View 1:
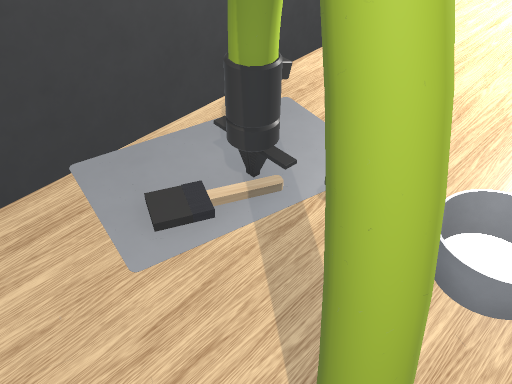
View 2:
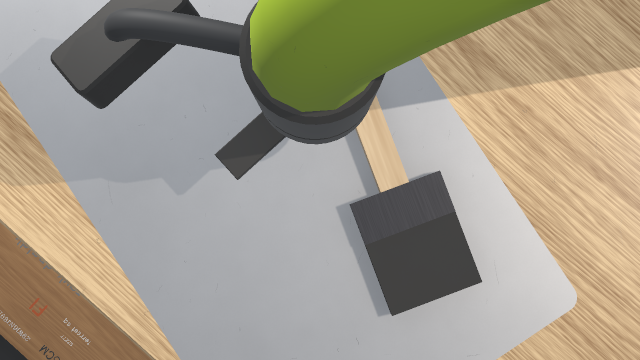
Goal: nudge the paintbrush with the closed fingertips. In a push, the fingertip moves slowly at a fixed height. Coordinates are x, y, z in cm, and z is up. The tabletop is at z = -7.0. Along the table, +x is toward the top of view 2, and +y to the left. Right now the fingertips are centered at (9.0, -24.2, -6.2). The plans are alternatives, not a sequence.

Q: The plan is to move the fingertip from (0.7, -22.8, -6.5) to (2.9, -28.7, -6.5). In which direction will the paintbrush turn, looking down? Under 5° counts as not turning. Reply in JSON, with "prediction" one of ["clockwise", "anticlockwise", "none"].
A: {"prediction": "none"}

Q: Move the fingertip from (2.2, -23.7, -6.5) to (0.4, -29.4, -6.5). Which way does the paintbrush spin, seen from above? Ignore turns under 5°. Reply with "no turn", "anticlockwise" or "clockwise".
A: anticlockwise

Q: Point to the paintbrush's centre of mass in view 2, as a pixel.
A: (398, 197)
